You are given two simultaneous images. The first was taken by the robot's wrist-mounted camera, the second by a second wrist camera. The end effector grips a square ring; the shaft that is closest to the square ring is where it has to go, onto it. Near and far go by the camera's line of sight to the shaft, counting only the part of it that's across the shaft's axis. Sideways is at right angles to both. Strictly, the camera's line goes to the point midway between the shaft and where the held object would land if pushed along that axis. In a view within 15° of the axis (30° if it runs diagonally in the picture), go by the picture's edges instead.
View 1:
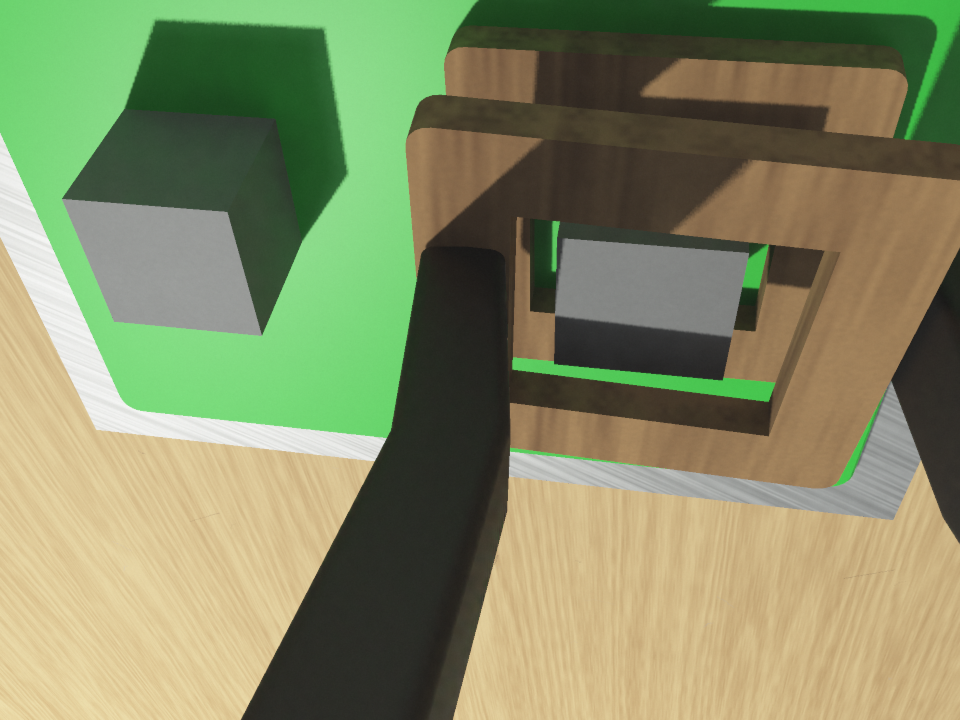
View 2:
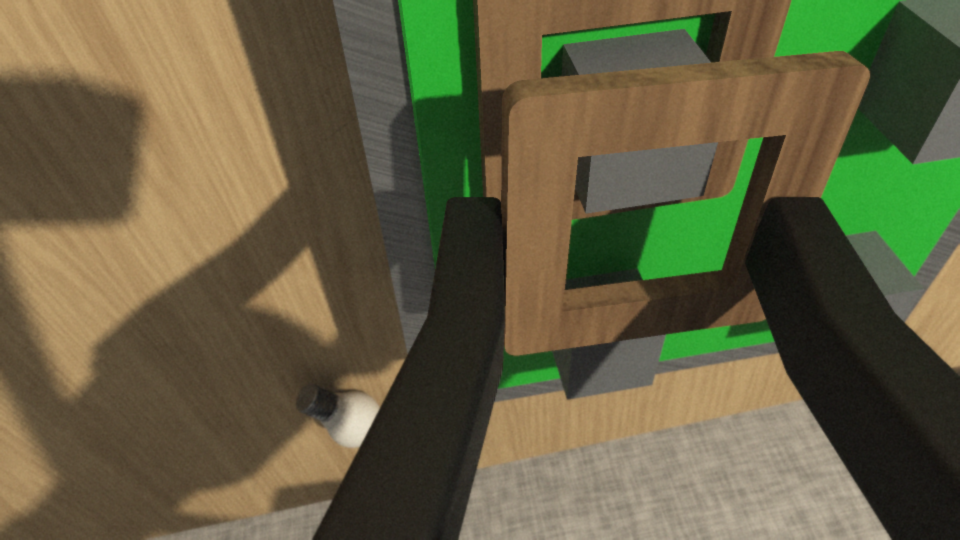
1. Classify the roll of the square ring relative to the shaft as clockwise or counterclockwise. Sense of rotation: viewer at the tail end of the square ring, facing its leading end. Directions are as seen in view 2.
clockwise
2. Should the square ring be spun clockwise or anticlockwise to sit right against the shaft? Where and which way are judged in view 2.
anticlockwise
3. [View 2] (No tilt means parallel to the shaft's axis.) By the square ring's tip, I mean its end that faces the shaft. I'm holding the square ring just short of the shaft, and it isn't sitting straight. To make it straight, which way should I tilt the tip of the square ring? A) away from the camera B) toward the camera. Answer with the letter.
B
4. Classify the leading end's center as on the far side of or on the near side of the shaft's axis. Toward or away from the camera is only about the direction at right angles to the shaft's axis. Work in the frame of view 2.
far side
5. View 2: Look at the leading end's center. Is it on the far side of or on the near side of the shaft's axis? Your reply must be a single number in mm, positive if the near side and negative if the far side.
-6.2
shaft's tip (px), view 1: x=644, y=312
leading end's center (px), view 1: x=654, y=301
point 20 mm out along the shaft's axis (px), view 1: x=634, y=436
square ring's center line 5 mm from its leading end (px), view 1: x=652, y=334
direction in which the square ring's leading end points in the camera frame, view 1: [0.17, -0.78, 0.60]
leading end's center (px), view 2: x=653, y=211
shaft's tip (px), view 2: x=654, y=155
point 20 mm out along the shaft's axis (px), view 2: x=699, y=235
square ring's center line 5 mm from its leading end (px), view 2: x=664, y=229
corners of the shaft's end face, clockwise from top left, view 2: x=596, y=108, x=732, y=89, x=703, y=195, x=585, y=213
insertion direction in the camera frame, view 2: [-0.17, -0.72, 0.67]
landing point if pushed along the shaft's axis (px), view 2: x=642, y=190
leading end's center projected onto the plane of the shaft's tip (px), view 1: x=657, y=268
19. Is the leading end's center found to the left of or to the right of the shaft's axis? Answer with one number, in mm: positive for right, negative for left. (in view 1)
1.2
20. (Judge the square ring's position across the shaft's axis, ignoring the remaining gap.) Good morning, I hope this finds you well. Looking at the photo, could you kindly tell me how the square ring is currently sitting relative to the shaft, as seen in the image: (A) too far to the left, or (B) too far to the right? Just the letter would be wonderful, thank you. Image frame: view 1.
B
